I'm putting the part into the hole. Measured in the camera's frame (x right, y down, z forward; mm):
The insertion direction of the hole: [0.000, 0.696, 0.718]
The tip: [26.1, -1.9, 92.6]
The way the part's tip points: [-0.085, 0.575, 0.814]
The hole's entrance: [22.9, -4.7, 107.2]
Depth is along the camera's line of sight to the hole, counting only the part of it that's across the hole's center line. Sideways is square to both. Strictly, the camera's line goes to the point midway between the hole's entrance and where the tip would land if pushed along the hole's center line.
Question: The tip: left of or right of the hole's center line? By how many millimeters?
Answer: right, 6.9 mm
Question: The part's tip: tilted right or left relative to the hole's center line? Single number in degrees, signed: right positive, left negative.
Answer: -7
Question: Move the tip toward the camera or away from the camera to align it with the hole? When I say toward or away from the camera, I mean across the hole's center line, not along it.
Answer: away
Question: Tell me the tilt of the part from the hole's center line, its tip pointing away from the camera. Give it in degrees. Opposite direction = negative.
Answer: 7
